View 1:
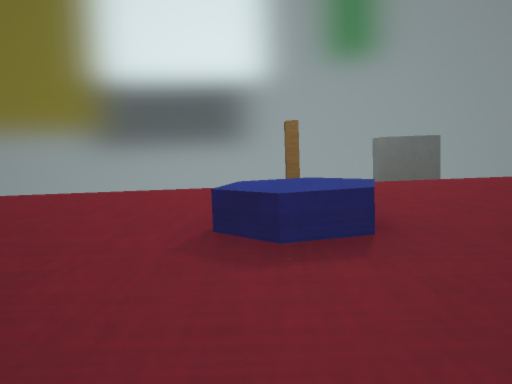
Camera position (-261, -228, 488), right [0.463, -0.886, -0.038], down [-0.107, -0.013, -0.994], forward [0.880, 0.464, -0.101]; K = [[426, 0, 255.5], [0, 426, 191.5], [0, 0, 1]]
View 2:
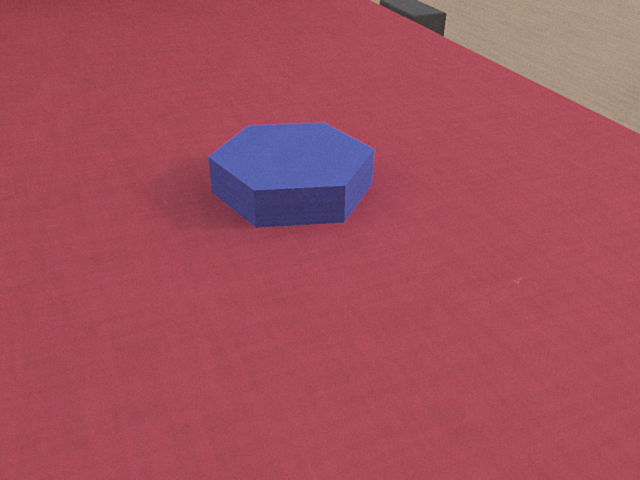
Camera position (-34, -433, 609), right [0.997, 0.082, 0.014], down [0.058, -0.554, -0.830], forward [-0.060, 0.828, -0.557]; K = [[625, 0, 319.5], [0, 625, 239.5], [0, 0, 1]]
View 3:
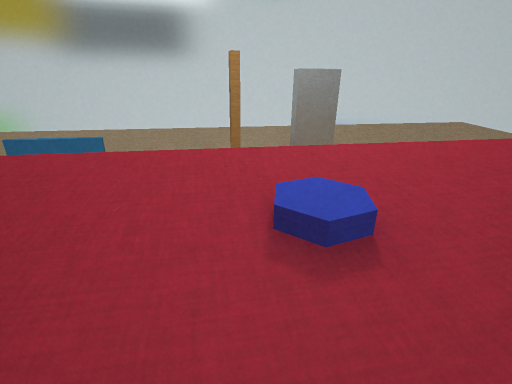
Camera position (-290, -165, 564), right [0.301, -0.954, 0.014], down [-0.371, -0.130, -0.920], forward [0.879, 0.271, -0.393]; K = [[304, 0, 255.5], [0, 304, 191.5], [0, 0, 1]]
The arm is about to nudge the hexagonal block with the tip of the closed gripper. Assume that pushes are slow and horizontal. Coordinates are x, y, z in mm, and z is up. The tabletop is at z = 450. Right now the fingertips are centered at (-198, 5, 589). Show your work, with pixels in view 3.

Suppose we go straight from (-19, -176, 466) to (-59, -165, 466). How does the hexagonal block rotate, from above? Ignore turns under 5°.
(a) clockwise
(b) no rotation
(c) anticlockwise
Center of mass: (320, 207)
Path: (356, 182) to (342, 197)
Looking along the push, its line passes 12 mm left of the center of mass.
Pushing on the left turns it clockwise.
Answer: a
